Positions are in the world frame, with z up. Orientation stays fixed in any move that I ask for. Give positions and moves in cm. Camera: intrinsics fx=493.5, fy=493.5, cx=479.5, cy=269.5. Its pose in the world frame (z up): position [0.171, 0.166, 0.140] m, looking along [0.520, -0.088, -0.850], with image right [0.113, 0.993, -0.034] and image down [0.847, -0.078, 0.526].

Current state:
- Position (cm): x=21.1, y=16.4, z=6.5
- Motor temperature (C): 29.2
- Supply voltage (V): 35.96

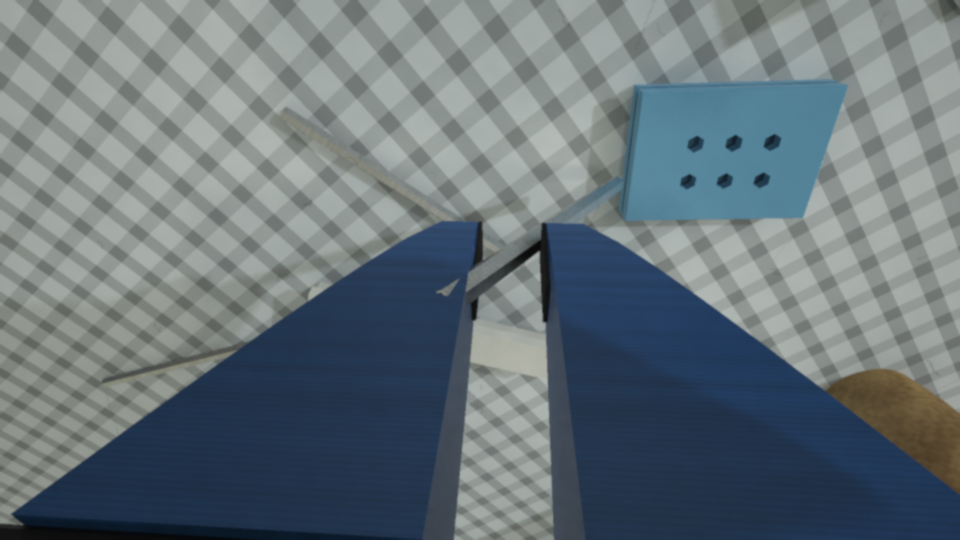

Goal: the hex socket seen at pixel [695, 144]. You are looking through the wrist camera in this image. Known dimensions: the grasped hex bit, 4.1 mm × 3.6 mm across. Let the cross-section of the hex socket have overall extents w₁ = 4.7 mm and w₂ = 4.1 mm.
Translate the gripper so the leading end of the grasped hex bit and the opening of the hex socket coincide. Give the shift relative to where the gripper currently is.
x=-0.6, y=2.2, z=-0.8
